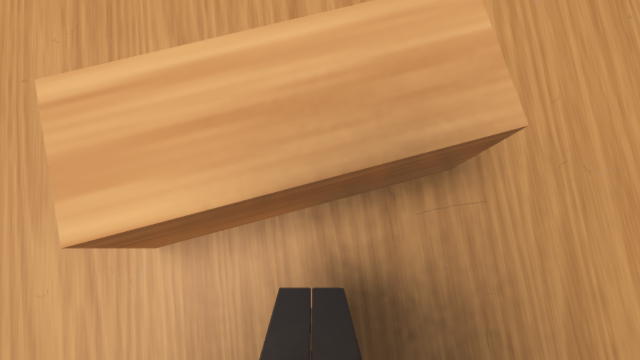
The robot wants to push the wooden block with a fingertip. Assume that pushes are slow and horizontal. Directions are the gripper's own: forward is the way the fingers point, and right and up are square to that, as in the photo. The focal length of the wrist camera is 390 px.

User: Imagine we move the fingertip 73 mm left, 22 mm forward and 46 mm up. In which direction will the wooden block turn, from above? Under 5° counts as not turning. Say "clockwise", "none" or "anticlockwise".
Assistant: clockwise
